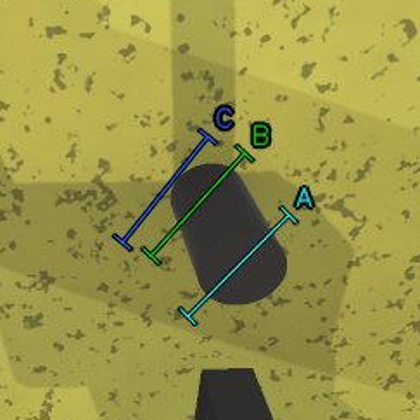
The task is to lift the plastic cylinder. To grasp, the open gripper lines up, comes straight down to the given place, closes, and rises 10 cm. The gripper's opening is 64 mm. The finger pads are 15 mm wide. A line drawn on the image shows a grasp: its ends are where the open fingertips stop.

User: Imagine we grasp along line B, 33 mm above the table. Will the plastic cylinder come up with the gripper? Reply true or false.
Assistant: false
